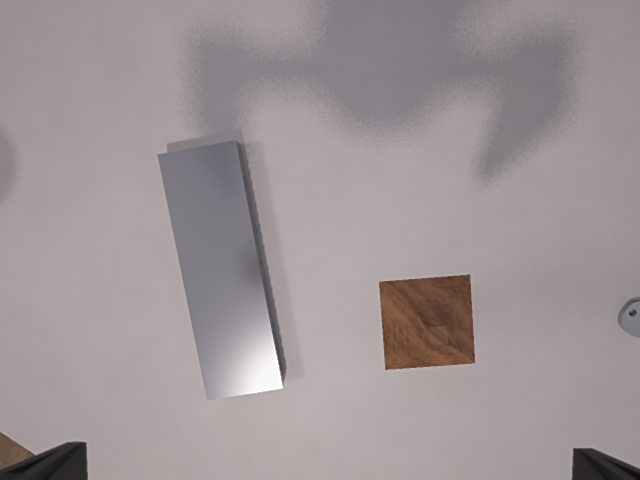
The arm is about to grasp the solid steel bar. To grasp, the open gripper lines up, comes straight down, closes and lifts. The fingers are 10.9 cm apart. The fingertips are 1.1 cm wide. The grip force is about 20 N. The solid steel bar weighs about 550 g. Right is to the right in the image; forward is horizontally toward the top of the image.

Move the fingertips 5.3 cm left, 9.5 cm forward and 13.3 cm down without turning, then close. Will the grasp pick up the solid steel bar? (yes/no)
no

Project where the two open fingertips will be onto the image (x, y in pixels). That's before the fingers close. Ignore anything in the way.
(122, 137) and (331, 136)

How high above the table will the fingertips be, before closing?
0.7 cm
